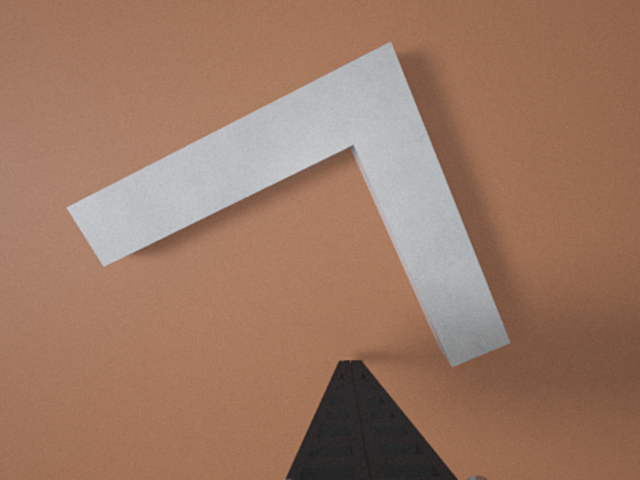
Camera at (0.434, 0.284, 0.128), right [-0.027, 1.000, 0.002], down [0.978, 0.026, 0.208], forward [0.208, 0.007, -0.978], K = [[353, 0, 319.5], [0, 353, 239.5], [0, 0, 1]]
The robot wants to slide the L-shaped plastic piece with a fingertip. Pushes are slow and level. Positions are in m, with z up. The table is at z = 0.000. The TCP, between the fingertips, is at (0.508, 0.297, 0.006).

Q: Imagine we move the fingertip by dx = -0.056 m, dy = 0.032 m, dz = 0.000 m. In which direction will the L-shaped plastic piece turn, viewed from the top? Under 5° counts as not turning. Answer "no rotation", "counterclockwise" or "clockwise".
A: counterclockwise

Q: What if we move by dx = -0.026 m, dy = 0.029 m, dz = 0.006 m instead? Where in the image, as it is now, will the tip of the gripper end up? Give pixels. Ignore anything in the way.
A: (436, 310)
